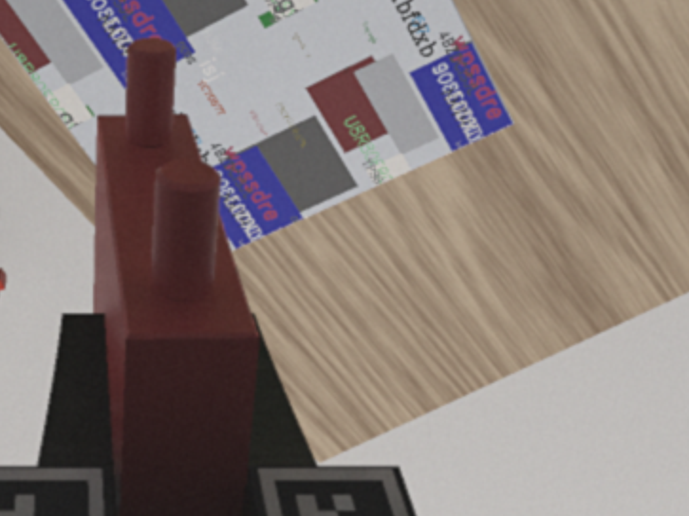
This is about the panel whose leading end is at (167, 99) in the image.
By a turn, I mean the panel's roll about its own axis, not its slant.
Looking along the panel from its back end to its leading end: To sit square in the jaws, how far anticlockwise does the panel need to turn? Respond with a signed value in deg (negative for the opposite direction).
1
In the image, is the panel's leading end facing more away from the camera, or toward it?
Toward
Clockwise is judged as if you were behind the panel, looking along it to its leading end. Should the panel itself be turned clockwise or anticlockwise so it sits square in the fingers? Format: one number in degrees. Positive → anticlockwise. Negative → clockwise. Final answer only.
1
